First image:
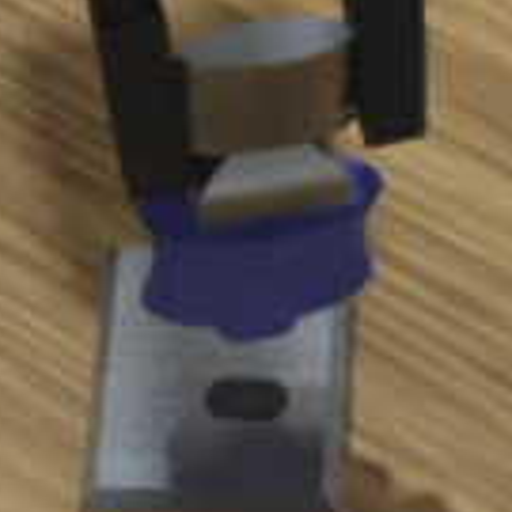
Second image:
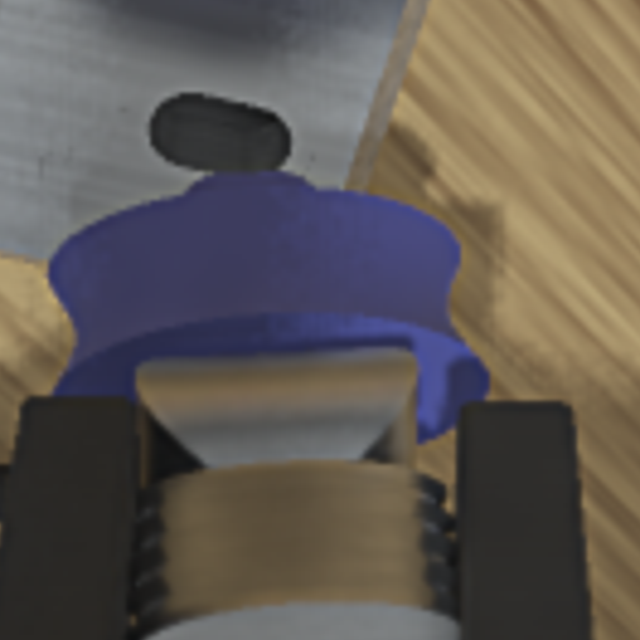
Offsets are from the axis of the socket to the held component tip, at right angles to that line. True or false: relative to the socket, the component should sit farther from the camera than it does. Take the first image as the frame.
False
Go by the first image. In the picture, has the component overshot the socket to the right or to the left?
It has overshot to the right.
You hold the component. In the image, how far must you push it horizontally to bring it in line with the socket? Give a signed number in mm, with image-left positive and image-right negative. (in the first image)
+1.3 mm
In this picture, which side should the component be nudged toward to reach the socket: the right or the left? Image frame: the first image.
It should be nudged toward the left.
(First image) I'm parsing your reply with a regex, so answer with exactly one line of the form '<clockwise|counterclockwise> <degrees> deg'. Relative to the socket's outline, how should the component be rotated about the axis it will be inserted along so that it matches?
clockwise 16 deg
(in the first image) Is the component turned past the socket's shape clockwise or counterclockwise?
counterclockwise
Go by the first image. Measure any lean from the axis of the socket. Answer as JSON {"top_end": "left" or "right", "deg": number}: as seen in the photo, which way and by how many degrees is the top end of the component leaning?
{"top_end": "right", "deg": 3}
